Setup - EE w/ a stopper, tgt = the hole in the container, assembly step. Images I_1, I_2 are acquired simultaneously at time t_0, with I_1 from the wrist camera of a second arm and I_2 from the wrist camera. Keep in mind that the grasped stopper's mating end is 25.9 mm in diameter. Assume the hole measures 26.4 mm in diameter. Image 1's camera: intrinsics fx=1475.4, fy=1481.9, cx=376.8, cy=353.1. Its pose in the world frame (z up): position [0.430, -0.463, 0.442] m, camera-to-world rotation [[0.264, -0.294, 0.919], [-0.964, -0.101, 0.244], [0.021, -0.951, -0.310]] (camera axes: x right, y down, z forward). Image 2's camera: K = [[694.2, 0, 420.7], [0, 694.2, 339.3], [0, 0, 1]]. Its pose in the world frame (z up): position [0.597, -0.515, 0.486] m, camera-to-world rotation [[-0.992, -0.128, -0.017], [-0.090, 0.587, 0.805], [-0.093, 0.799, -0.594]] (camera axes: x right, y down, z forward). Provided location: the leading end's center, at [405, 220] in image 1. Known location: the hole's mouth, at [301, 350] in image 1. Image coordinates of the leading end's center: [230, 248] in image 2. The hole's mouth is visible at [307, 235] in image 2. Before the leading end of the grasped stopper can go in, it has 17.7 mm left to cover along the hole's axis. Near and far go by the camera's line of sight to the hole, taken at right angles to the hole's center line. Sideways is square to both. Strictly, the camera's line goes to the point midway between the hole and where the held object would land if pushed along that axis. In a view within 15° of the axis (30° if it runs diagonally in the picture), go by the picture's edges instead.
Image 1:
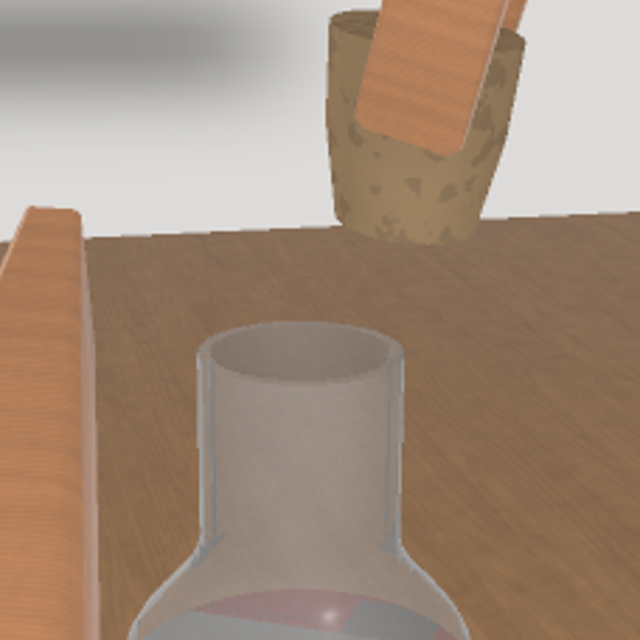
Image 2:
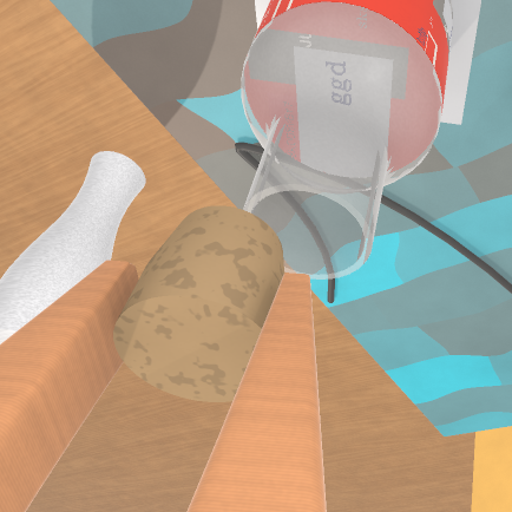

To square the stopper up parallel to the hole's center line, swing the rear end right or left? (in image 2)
left
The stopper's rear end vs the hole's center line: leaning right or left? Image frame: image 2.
right
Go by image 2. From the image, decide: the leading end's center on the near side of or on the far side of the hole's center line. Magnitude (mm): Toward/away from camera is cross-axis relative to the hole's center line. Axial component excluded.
near side, 8.5 mm
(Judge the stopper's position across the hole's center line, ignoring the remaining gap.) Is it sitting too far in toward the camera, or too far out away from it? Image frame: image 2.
Too far in toward the camera
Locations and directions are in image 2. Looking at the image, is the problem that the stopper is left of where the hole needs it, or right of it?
It's left of it.
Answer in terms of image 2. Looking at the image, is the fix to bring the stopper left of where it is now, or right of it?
The fix is to bring it right.
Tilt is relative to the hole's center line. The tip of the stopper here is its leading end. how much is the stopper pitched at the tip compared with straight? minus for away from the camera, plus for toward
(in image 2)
-6.8°
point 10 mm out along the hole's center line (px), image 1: [301, 283]
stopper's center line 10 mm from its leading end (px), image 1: [413, 153]
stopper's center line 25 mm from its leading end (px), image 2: [200, 342]
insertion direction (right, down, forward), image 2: [0.09, -0.80, 0.59]
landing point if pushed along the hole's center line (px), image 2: [252, 187]
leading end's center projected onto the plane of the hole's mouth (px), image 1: [401, 337]
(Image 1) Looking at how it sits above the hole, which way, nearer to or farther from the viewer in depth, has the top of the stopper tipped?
Toward the viewer
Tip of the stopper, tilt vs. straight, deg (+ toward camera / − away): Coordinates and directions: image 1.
-5.1°
